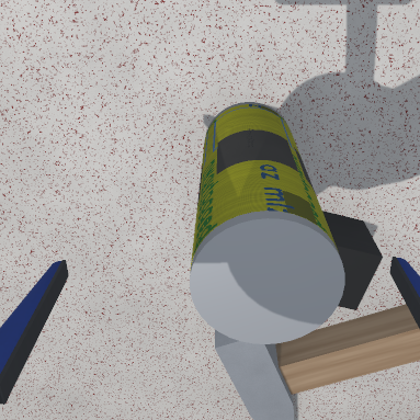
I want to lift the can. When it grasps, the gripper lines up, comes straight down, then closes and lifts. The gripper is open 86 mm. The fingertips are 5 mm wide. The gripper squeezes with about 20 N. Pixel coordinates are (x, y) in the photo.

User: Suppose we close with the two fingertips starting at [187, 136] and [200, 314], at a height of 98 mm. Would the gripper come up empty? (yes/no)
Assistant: yes
